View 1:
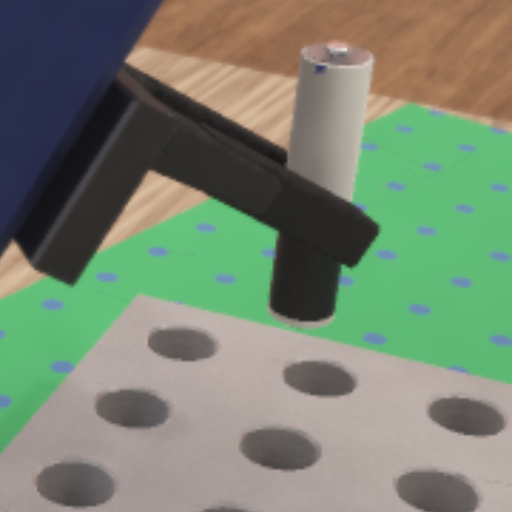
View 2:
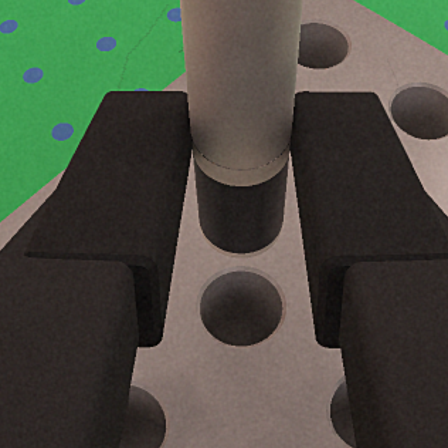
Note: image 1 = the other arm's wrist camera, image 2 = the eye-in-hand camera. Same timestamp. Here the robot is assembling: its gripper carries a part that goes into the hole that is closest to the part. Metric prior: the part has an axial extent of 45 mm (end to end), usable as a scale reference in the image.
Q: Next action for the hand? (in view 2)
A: It's lined up and straight, so guide it straight in.
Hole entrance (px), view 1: [278, 446]
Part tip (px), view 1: [300, 314]
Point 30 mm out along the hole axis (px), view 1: [300, 288]
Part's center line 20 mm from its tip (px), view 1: [316, 201]
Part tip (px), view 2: [241, 222]
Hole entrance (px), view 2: [241, 306]
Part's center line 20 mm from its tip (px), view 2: [241, 124]
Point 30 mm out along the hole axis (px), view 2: [240, 206]
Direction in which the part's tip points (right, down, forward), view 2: [-0.01, 0.63, 0.77]
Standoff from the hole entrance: 25.3 mm
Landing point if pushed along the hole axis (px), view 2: [241, 303]
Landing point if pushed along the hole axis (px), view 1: [281, 446]
